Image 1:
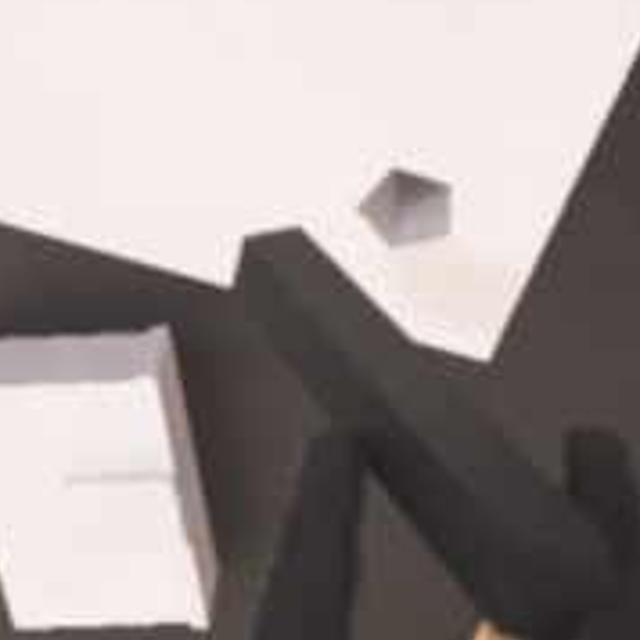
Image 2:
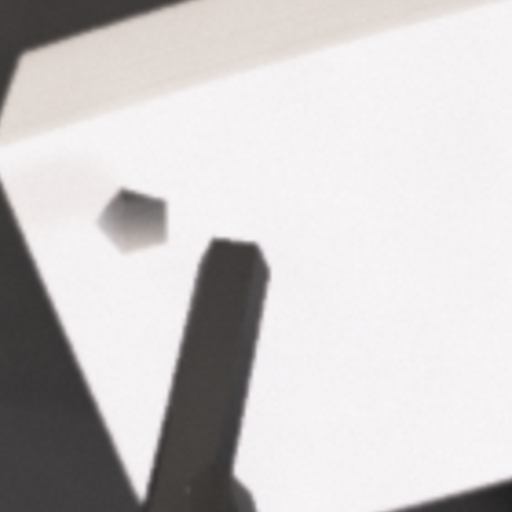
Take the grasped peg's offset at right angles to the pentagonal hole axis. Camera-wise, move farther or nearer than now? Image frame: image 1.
Farther
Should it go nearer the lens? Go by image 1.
No
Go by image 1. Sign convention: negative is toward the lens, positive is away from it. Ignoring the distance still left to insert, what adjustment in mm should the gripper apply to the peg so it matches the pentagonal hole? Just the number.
2.6
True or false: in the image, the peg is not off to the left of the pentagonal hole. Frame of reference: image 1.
False
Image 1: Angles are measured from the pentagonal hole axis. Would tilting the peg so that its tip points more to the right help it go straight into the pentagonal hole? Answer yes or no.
yes
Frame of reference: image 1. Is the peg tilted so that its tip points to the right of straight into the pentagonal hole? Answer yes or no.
no
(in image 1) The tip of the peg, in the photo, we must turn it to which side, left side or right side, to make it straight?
right
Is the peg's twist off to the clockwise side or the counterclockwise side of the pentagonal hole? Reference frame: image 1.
counterclockwise
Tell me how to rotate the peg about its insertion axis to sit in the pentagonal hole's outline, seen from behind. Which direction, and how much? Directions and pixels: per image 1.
Clockwise, 18.4 degrees
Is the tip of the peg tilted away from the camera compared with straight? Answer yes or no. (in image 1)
yes
